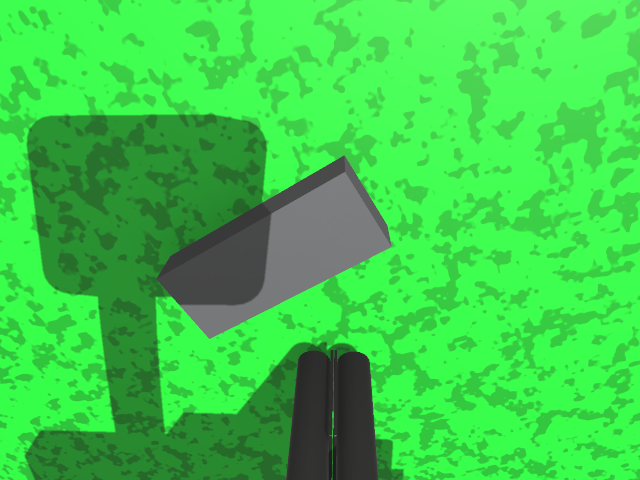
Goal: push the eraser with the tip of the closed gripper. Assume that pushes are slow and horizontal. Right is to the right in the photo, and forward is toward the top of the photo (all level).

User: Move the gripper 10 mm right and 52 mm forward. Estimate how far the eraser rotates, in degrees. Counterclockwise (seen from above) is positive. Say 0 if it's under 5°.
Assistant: 30

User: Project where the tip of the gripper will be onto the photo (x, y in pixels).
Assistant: [381, 197]

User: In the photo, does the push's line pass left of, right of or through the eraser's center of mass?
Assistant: Right of it
